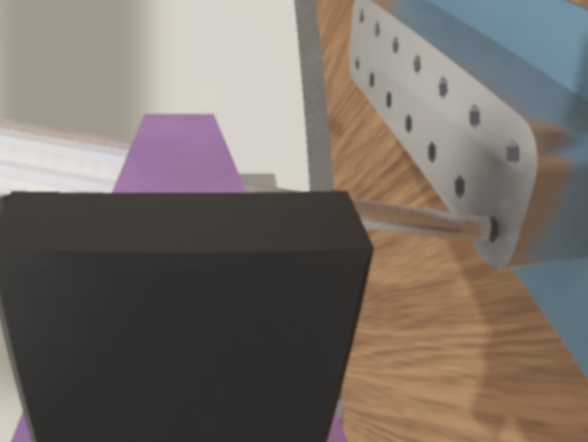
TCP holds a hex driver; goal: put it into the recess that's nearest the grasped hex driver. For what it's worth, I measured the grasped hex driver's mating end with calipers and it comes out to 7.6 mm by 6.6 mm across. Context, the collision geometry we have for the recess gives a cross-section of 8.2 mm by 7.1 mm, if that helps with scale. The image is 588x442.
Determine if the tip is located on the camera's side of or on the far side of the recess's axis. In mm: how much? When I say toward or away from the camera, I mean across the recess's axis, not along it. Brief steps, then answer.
Tip at [486, 229], recess at [492, 229]
Gap along the axis ≈ 2.1 mm
Pushed straight in, it lands at [492, 229]
Its miss has a component of 0.1 px towards the camera
Scale that way ≈ 1.66 px/mm
Offset = 0.1 / 1.66 = 0.1 mm
Answer: Camera's side, 0.1 mm
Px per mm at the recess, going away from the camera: 1.7
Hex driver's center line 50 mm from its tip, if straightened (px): [321, 238]
